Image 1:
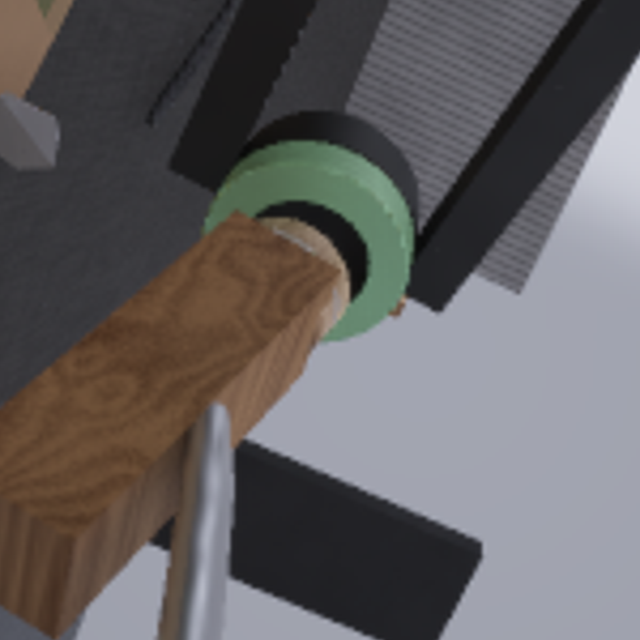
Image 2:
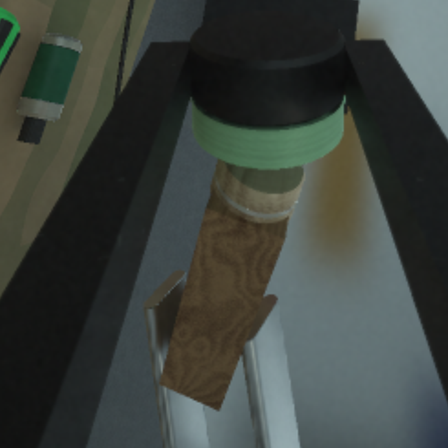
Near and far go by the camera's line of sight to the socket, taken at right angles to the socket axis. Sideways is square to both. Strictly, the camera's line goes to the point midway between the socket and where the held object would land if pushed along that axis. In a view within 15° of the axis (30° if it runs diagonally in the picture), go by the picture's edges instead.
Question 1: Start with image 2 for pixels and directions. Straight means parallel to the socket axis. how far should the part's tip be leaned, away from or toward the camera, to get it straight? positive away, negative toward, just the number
+7°

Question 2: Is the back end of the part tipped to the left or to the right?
left

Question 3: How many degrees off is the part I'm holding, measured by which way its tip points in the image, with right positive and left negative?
16°

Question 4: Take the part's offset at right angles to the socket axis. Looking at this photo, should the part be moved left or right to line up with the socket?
It should be moved right.

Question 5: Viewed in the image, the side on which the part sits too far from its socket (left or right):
Left

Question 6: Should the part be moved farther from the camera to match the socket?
Yes

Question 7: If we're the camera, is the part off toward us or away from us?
toward us
